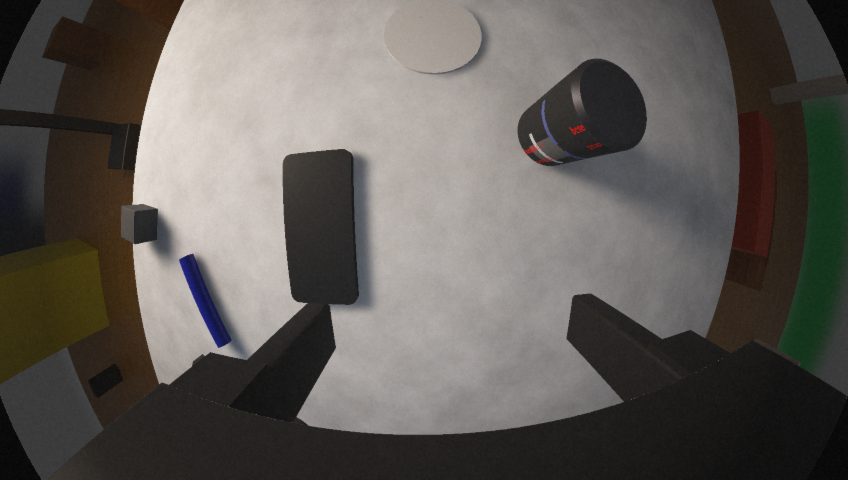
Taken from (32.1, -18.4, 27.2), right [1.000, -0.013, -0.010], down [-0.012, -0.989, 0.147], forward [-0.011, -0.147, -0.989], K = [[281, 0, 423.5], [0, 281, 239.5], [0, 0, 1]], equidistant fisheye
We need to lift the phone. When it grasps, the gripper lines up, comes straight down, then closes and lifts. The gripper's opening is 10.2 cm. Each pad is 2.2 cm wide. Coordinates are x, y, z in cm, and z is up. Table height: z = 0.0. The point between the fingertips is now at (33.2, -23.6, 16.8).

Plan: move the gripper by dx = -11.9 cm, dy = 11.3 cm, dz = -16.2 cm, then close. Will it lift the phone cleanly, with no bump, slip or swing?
No

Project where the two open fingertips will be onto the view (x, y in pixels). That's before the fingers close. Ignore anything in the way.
(274, 147) and (366, 136)

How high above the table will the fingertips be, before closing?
0.5 cm

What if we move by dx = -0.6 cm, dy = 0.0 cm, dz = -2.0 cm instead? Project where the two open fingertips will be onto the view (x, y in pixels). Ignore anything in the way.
(334, 308) and (540, 303)

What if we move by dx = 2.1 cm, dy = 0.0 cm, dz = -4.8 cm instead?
(394, 291) and (562, 283)

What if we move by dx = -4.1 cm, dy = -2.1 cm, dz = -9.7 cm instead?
(325, 295) and (455, 294)

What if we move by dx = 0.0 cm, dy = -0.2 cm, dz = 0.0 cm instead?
(335, 331) and (568, 322)

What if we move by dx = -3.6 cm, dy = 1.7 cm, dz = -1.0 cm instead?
(267, 278) and (488, 277)

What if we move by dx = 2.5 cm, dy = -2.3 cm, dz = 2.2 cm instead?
(388, 406) and (626, 376)

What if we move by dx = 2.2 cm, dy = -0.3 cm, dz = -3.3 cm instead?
(394, 305) and (575, 295)

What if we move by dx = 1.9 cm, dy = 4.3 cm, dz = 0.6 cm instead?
(368, 225) and (621, 221)
